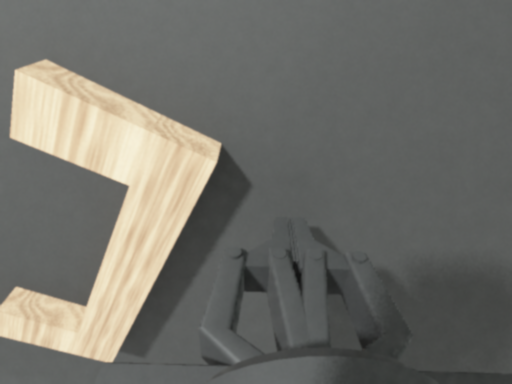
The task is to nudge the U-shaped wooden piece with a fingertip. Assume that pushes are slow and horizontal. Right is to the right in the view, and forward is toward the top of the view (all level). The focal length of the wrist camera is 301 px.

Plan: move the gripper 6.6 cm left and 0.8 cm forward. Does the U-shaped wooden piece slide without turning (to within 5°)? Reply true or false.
false

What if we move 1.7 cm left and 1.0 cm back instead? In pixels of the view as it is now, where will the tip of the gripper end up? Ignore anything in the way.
[247, 246]

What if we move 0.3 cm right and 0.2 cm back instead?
[296, 232]
